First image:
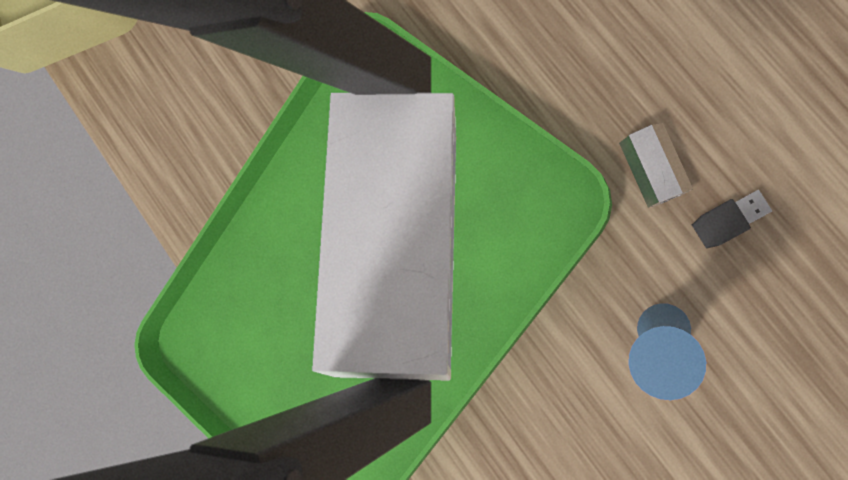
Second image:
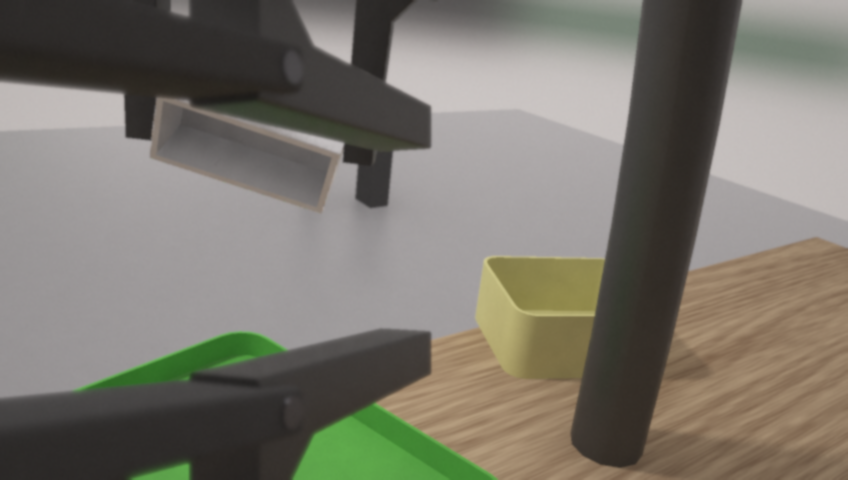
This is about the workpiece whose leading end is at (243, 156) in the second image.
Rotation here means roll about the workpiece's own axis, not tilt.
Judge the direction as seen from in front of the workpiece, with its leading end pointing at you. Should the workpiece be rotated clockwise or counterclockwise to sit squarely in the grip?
counterclockwise
